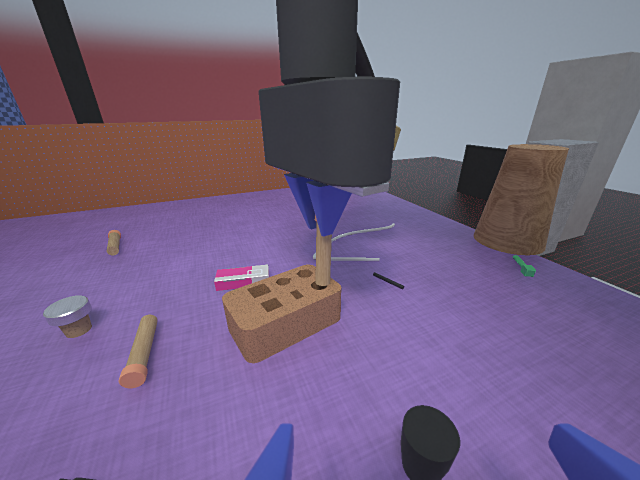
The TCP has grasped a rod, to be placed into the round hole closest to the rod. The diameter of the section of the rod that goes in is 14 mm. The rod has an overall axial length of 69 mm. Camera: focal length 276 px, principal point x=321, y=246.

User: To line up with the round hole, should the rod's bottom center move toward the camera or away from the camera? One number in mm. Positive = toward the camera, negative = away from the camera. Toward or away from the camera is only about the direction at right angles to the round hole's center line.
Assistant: +1.1
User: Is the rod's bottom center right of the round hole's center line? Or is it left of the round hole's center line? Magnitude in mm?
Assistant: Right, 3.4 mm
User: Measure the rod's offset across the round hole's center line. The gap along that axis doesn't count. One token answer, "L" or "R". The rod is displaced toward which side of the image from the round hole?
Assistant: R
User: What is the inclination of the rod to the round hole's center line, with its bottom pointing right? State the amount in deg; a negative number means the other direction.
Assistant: -2
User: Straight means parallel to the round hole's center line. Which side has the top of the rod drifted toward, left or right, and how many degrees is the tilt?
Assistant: Right, 2°
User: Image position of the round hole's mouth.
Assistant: x=319, y=285
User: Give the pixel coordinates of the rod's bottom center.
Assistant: x=322, y=282
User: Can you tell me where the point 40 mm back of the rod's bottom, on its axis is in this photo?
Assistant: x=323, y=243
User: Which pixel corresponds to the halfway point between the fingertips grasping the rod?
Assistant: x=320, y=231
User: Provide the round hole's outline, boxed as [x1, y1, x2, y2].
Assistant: [311, 280, 327, 289]
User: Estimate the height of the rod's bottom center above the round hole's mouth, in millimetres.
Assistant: 2.2 mm
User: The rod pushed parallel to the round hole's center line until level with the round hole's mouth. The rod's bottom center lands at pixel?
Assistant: x=322, y=284
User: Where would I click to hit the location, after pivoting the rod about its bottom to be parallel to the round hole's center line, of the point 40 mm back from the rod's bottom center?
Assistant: x=322, y=245
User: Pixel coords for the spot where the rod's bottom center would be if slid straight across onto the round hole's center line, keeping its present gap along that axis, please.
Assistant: x=319, y=283
